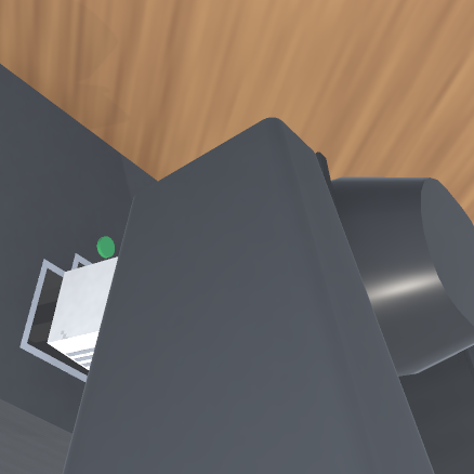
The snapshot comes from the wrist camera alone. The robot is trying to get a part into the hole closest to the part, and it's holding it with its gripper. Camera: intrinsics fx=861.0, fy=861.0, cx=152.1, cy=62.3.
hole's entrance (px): (85, 332)
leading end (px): (97, 337)
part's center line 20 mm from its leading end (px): (294, 293)
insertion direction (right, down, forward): [-0.73, 0.32, 0.60]
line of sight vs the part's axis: 49°
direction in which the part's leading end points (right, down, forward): [-0.78, 0.34, 0.53]
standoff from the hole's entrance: 1.8 mm
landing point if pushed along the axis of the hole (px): (84, 340)
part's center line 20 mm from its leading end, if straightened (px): (284, 301)

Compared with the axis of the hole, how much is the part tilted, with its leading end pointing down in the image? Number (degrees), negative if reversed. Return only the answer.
1

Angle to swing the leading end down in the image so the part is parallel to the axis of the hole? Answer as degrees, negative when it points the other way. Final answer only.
-1

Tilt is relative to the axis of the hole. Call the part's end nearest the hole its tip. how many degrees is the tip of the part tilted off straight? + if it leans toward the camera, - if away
+5°

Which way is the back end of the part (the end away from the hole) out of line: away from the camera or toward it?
Away from the camera

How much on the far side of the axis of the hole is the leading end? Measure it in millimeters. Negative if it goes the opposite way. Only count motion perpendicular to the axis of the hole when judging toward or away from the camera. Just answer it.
-0.3

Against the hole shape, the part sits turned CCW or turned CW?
CW
